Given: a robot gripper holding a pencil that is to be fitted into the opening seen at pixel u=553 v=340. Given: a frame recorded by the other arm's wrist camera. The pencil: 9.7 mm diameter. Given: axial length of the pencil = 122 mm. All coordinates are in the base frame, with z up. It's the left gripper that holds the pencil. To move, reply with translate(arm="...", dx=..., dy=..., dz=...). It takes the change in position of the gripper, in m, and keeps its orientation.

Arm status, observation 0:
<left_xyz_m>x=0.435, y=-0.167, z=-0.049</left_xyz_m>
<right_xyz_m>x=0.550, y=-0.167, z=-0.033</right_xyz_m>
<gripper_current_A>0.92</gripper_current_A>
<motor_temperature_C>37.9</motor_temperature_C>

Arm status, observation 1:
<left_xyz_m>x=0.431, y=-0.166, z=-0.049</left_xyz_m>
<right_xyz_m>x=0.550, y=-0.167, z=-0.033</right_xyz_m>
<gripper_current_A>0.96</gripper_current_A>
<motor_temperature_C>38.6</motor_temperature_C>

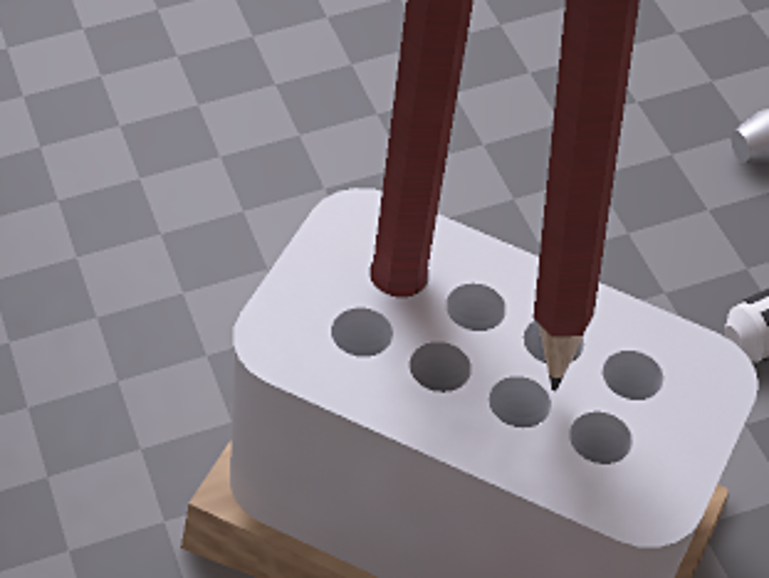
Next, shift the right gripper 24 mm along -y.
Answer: translate(arm="right", dx=0.000, dy=-0.024, dz=0.000)
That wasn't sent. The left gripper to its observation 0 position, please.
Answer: translate(arm="left", dx=0.004, dy=-0.001, dz=0.000)
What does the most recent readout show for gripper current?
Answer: 0.96 A
